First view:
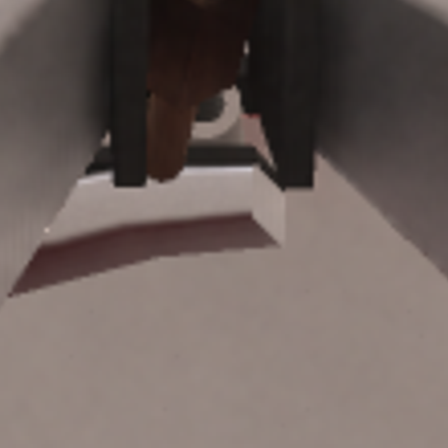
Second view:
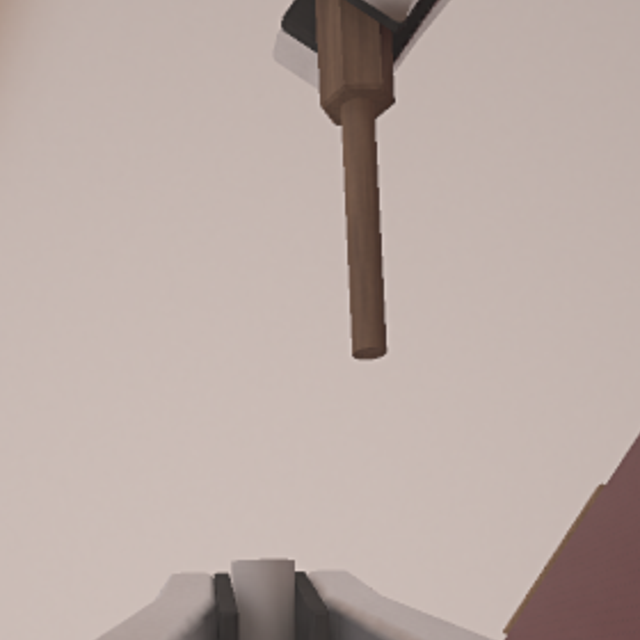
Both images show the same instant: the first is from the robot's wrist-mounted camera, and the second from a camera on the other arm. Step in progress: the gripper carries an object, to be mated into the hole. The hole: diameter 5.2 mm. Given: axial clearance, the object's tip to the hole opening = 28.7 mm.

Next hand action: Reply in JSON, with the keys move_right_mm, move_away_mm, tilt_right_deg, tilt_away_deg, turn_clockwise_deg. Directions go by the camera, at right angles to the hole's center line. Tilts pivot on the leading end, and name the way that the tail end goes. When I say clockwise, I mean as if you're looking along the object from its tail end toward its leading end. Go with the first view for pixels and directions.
{"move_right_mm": 6.3, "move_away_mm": 14.1, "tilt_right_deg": -7, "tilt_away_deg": 1, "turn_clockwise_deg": 0}
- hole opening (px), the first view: (204,103)
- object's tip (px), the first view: (162,161)
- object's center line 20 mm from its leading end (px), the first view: (172,109)
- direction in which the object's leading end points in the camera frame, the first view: [0.04, 0.38, 0.92]
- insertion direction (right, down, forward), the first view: [0.16, 0.38, 0.91]
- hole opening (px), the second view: (262,560)
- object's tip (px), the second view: (369,353)
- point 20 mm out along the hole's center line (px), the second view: (260,421)
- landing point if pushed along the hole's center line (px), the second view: (372,558)
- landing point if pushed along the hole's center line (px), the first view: (177,220)
